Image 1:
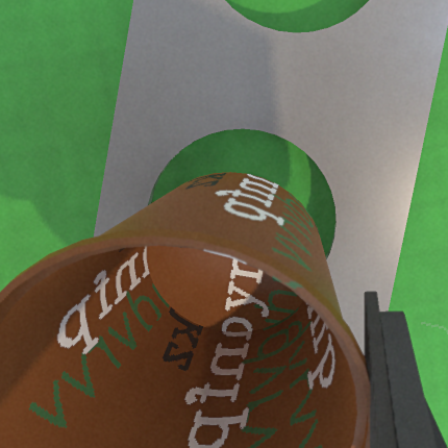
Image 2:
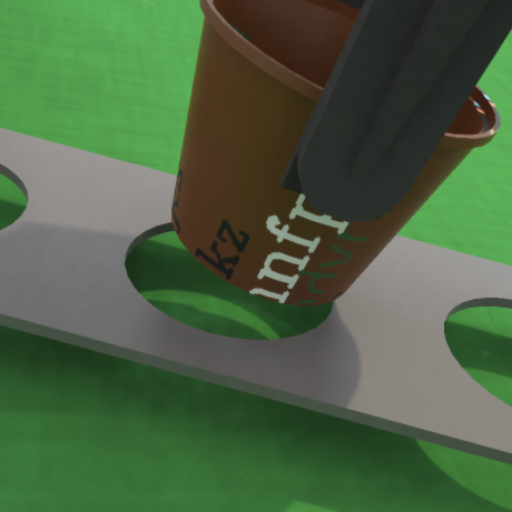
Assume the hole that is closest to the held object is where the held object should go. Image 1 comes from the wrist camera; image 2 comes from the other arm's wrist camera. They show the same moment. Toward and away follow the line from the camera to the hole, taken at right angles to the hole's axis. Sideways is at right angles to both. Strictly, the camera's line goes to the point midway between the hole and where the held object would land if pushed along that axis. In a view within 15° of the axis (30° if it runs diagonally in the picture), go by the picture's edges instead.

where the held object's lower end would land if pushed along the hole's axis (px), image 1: [239, 240]
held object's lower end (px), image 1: [233, 256]
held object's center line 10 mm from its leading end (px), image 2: [281, 203]

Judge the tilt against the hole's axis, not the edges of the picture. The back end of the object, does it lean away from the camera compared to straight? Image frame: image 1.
Yes

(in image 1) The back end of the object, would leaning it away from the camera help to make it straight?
No
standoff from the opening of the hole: 10.0 mm
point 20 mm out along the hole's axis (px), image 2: [250, 194]

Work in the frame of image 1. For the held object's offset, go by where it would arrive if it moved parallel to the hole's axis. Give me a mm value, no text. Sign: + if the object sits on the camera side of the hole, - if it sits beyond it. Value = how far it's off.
-4.8
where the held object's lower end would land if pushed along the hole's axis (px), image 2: [252, 279]
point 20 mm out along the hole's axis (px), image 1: [228, 251]
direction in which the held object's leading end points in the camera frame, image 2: [-0.37, 0.73, 0.58]
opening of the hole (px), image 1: [242, 222]
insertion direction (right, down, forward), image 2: [-0.21, 0.79, 0.57]
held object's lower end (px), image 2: [262, 241]
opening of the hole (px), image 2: [231, 273]
